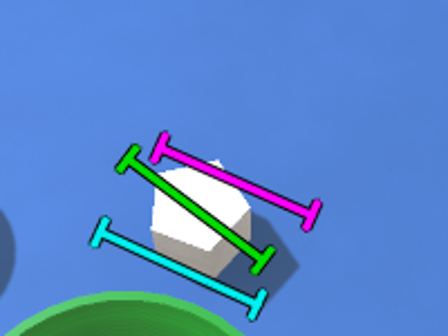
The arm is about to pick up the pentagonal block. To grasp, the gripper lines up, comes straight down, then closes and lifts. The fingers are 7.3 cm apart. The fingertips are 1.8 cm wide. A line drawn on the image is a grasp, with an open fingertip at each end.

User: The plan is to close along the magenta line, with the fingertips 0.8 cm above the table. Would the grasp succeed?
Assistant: No
